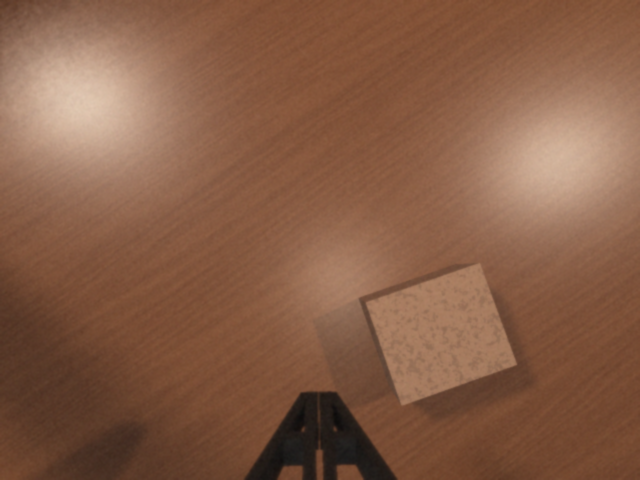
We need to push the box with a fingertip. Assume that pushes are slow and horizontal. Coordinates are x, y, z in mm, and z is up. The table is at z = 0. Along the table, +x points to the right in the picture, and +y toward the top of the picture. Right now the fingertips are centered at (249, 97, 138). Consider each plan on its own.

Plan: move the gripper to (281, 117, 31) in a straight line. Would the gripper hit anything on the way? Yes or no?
Yes

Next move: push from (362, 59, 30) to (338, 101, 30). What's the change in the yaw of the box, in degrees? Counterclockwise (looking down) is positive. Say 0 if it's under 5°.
18

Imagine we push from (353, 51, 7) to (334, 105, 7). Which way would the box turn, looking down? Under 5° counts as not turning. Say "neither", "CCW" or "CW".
CCW

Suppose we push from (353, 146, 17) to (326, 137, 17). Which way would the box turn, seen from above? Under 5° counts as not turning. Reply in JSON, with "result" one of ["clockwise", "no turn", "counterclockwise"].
{"result": "counterclockwise"}

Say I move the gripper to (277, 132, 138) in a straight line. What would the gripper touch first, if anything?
Nothing
